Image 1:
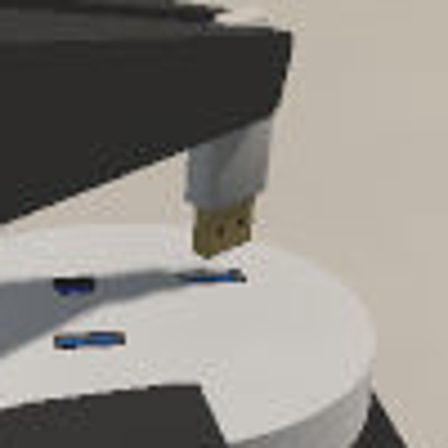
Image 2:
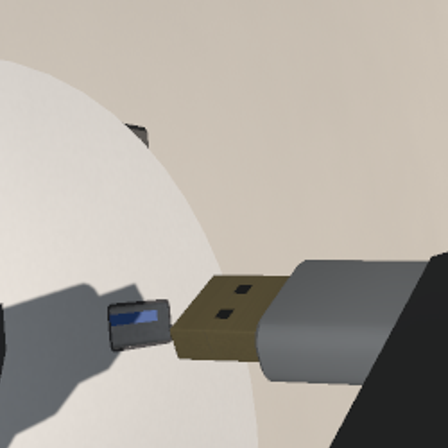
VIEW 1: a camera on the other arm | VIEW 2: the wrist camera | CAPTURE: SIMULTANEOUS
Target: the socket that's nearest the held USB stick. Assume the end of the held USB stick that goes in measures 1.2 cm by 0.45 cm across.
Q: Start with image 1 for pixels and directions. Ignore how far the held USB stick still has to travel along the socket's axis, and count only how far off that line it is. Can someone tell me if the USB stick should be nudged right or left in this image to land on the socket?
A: It should be nudged left.
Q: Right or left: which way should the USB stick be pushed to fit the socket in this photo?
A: It should be pushed to the left.
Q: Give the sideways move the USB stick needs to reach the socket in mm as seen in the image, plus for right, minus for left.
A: -1.5 mm
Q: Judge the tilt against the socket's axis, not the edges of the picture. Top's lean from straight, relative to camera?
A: 8° toward the camera.
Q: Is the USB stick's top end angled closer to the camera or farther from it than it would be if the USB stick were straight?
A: It's angled closer to the camera.
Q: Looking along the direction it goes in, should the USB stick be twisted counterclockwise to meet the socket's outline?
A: No.
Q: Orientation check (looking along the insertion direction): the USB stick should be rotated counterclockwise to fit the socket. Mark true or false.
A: False
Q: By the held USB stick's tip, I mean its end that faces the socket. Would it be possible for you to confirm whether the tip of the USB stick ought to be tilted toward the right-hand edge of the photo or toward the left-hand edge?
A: It ought to be tilted toward the right-hand edge.
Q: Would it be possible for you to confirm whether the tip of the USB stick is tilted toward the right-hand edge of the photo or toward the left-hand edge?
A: It is tilted toward the left-hand edge.
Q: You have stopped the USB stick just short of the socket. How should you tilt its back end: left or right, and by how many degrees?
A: Left, 2°
